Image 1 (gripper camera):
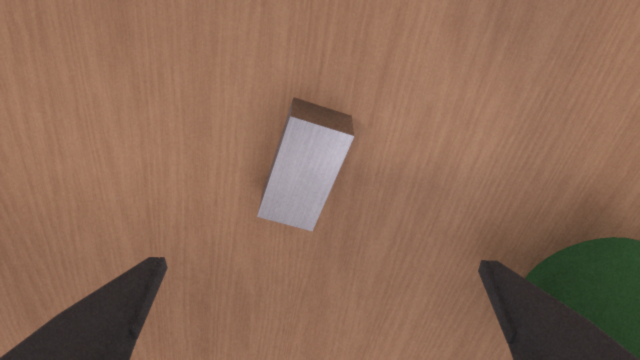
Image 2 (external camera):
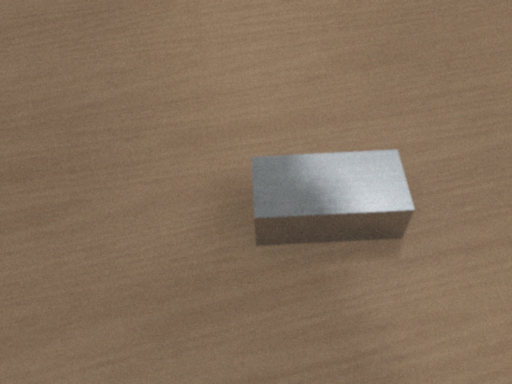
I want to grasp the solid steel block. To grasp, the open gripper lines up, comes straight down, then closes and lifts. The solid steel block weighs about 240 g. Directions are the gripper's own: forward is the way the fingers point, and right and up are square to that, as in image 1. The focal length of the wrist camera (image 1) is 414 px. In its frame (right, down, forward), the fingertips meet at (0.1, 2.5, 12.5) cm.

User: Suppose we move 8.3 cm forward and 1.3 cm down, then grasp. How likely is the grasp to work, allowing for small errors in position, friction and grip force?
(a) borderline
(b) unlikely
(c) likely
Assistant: c
